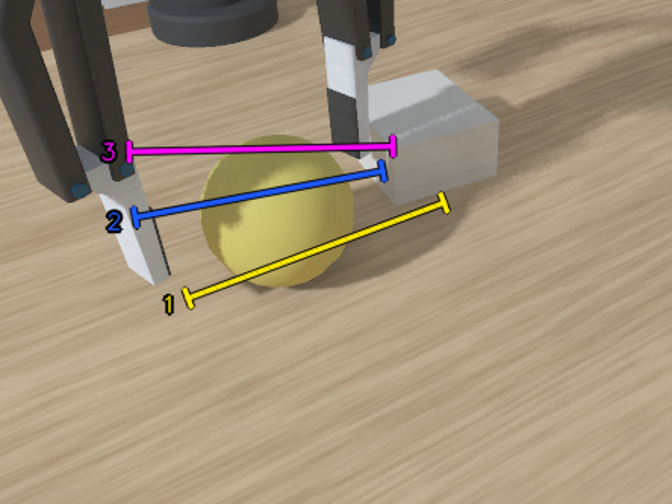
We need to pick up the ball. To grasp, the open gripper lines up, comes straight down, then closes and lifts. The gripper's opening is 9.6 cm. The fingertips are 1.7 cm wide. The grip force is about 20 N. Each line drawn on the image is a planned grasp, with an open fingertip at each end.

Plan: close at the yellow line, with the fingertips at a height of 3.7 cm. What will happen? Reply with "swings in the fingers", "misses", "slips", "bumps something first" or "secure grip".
misses
